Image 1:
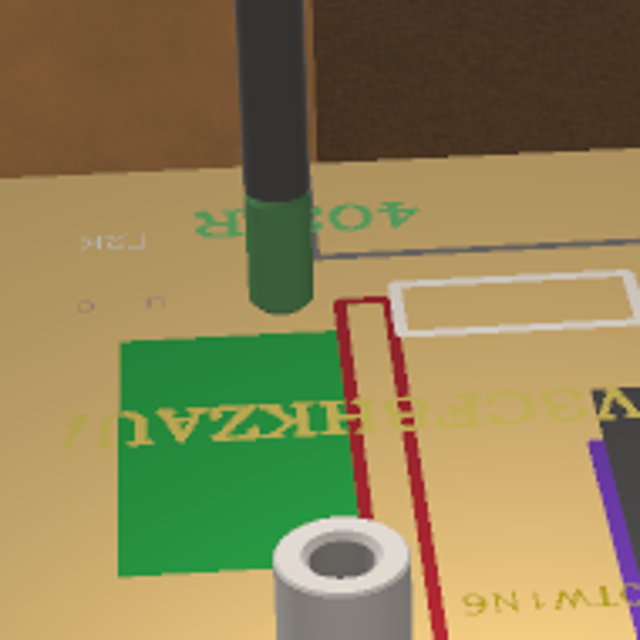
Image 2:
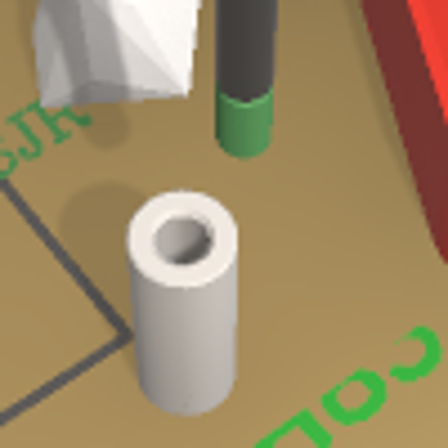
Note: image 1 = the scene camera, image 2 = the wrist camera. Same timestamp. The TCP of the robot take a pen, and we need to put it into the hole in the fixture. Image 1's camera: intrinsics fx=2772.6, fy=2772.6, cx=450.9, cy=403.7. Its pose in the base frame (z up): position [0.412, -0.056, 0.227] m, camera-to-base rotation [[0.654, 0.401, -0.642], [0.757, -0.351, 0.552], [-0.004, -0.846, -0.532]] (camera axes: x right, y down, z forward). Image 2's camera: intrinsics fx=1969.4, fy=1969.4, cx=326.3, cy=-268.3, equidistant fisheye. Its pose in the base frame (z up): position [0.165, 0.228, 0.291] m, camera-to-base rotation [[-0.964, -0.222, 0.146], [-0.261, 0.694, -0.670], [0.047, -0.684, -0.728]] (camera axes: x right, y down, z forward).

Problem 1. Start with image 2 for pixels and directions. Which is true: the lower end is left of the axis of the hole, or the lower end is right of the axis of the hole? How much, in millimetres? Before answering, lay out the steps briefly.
Lower end at (243, 138), hole at (182, 237)
Gap along the axis ≈ 29.5 mm
Pushed straight in, it lands at (240, 247)
Its miss has a component of 58.6 px right
Scale that way ≈ 7.15 px/mm
Offset = 58.6 / 7.15 = 8.2 mm
Final answer: 8.2 mm right

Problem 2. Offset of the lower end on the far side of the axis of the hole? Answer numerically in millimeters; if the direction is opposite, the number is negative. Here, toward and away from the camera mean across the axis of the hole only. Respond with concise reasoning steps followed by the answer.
Image 2: lower end at (243, 138), hole at (182, 237)
Image 1: lower end at (281, 303), hole at (342, 554)
Let g be the gap along the axis, d the offset away from image 2's camera, and s the offset to the right in image 2
s ≈ 8.2 mm
In image 2 it looks 12.4 mm out along the axis: 0.48 g + 0.88 d - 0.03 s = 12.4
In image 1 it looks 27.6 mm out along the axis: 0.82 g - 0.47 d + 0.33 s = 27.6
Solving: g = 29.4 mm, d = -1.7 mm
Final answer: -1.7

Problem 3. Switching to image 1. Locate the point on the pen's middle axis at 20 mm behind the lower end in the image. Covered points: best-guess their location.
(274, 139)

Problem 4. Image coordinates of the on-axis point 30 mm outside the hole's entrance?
(335, 326)

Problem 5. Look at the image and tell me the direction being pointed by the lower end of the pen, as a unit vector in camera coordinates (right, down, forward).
[0.00, 0.85, 0.53]

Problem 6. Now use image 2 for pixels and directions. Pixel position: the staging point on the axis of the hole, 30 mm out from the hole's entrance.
(179, 125)

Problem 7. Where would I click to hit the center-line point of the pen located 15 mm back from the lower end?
(245, 74)

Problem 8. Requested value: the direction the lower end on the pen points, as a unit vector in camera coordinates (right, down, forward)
[-0.05, 0.68, 0.73]

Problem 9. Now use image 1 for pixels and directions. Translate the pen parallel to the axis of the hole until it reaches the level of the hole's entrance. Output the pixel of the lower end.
(291, 525)

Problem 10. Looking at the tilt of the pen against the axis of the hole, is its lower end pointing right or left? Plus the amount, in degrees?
0 deg
